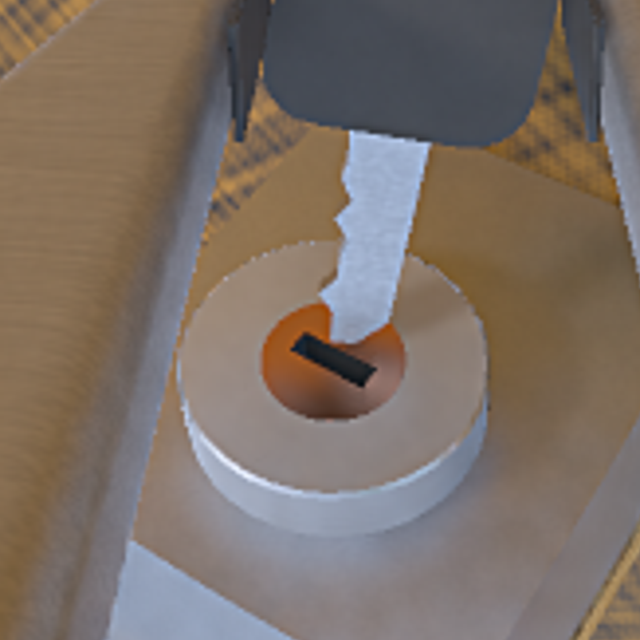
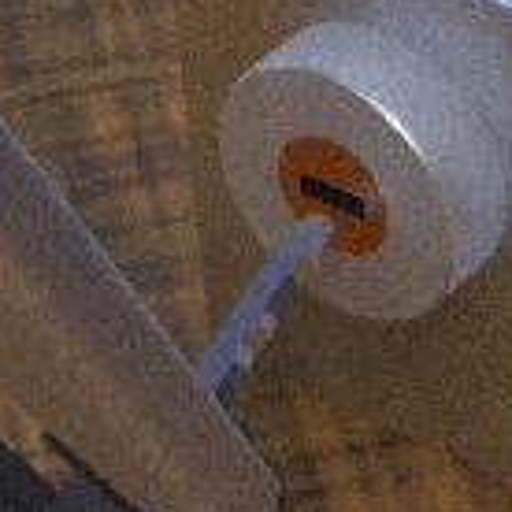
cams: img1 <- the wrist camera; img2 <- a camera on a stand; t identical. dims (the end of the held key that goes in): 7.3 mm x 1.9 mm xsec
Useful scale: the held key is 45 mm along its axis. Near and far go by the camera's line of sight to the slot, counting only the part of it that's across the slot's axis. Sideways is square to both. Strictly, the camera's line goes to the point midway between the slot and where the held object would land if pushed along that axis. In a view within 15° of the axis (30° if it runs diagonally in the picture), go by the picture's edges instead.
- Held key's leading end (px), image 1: (342, 336)
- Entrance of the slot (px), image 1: (333, 359)
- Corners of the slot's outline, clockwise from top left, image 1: (304, 331), (377, 369), (362, 388), (289, 350)
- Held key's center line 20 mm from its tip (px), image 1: (382, 151)
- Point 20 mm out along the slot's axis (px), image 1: (322, 230)
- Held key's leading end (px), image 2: (323, 219)
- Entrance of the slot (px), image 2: (333, 195)
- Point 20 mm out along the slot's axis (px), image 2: (198, 306)
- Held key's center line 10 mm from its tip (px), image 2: (267, 303)
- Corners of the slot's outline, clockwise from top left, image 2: (299, 171), (365, 199), (366, 220), (301, 192)
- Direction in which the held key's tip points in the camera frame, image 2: [0.49, -0.78, 0.38]
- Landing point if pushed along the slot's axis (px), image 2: (334, 210)
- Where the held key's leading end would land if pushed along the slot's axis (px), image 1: (343, 346)
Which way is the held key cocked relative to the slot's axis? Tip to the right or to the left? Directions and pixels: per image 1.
Left
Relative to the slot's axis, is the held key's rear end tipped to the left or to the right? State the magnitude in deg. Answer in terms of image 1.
Right, 13 degrees
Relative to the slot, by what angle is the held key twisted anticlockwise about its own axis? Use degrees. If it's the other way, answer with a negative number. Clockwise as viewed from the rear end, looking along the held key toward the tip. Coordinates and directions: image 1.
31
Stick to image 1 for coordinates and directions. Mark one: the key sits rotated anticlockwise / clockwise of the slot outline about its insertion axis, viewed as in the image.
anticlockwise
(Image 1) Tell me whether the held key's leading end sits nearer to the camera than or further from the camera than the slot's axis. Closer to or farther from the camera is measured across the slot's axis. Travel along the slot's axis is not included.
Further
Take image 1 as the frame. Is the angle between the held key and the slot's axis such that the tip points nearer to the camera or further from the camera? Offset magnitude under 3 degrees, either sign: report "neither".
Nearer
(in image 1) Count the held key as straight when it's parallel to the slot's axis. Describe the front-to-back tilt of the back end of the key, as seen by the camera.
Leaning away from the camera
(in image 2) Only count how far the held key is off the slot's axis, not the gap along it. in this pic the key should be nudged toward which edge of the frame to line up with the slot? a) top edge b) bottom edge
a
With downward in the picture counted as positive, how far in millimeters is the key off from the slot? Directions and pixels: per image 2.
+1.2 mm
